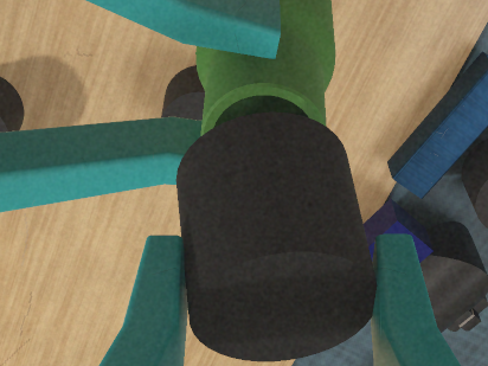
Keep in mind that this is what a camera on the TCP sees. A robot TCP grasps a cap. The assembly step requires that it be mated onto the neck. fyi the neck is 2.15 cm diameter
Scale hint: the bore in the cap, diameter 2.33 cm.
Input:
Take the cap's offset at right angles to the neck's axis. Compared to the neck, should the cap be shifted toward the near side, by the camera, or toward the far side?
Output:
Toward the far side, 2.3 mm.

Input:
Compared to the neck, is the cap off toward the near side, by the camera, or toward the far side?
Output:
Toward the near side, 2.3 mm.

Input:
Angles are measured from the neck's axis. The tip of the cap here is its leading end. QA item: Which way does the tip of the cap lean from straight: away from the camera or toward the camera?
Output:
The tip leans 11° toward the camera.

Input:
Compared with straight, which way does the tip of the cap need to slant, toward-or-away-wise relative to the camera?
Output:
Away from the camera

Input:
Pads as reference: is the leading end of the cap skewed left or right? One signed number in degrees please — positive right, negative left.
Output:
-8

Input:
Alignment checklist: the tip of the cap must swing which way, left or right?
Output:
right
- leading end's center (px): (262, 176)
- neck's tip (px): (263, 141)
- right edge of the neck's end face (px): (324, 142)
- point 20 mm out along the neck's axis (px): (262, 215)
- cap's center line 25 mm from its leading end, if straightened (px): (259, 283)
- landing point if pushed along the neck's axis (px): (263, 129)
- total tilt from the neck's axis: 14 degrees
